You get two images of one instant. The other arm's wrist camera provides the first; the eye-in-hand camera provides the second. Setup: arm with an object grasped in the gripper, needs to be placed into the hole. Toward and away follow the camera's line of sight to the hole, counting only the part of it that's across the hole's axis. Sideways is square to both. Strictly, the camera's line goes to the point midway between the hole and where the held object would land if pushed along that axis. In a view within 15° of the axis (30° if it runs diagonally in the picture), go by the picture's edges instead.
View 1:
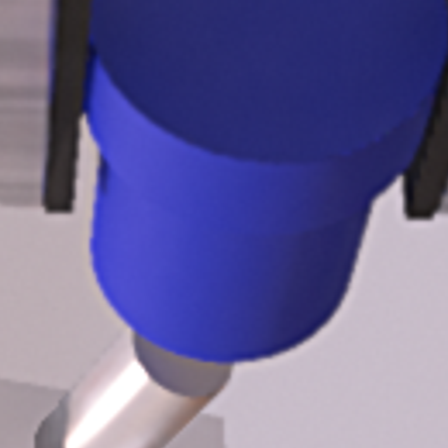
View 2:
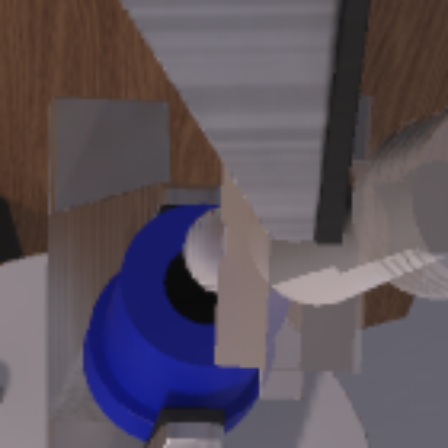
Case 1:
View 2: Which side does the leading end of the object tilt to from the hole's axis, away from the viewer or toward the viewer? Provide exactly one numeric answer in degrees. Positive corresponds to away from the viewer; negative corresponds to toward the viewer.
16

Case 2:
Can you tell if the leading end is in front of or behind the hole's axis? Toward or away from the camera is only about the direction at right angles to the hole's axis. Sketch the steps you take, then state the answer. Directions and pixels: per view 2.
View 2: leading end at (226, 250), hole at (206, 284)
View 1: leading end at (183, 347), hole at (221, 248)
Let g be the gap along the axis, d the offset away from view 2's camera, and s the offset to the right in view 2
s ≈ 0.5 mm
In view 2 it looks 3.6 mm out along the axis: 0.37 g + 0.93 d = 3.6
In view 1 it looks 7.1 mm out along the axis: 0.55 g - 0.47 d - 0.69 s = 7.1
Solving: g = 12.6 mm, d = -1.1 mm
So: In front

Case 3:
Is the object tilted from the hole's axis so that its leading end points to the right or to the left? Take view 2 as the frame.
Left

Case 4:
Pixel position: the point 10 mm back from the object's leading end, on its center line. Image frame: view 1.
(128, 406)

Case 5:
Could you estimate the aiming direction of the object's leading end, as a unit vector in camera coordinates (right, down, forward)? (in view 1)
[0.34, -0.40, -0.85]

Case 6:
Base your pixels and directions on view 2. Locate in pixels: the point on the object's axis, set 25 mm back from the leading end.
(285, 238)

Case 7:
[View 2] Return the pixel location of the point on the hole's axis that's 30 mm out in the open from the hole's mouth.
(257, 163)

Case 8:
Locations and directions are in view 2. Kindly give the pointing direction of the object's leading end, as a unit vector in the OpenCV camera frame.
[-0.20, -0.05, 0.98]

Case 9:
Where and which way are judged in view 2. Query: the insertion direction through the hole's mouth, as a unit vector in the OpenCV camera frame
[-0.16, 0.27, 0.95]

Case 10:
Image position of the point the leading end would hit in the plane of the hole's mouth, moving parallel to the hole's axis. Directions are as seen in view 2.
(206, 296)

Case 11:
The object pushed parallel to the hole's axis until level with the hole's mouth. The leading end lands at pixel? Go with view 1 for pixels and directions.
(201, 248)
